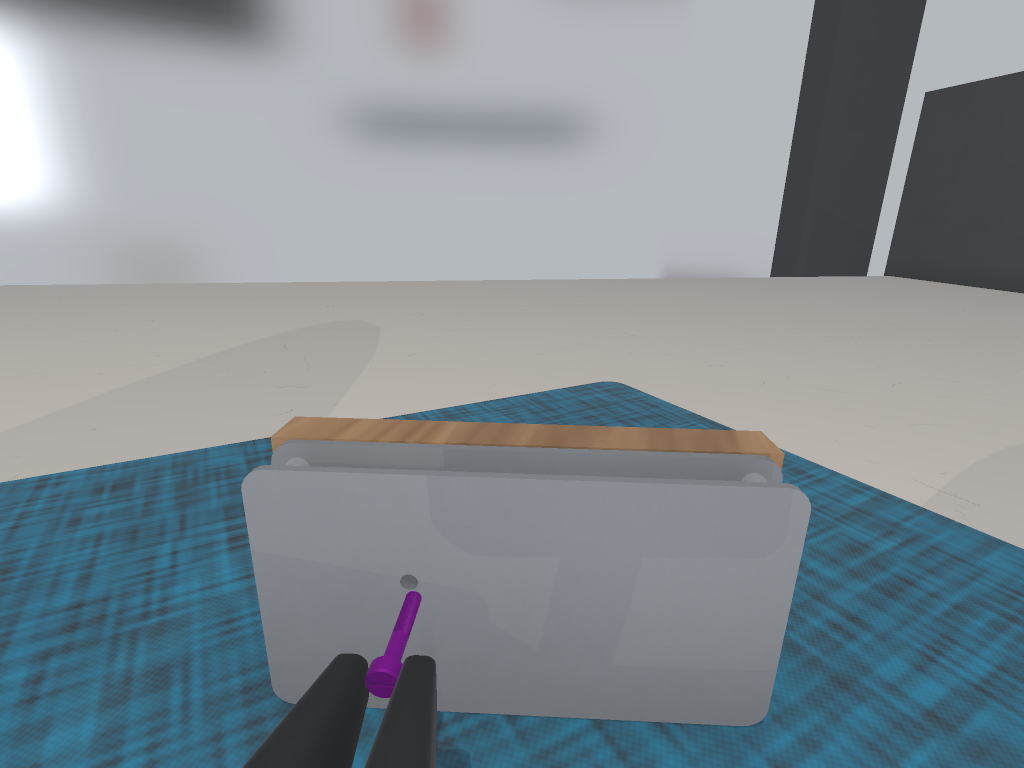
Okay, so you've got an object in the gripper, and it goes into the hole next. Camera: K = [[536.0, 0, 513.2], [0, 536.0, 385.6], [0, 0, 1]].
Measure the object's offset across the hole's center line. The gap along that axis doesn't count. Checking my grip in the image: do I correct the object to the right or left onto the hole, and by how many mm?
Left, 1.8 mm
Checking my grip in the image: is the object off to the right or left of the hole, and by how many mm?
Right, 1.8 mm
